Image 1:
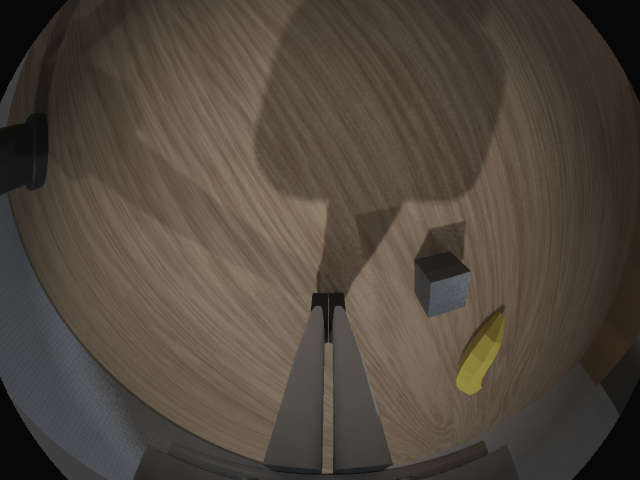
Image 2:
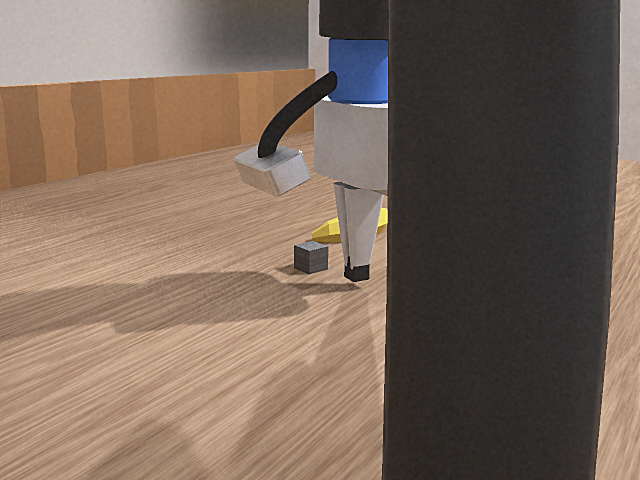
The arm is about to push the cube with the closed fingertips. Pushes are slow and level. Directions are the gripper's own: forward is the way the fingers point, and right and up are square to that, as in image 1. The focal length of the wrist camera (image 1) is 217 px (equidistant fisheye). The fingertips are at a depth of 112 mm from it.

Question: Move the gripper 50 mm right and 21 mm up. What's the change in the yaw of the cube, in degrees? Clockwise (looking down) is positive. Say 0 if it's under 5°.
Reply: 22

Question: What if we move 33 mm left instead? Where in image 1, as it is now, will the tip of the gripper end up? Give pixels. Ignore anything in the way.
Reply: (267, 303)
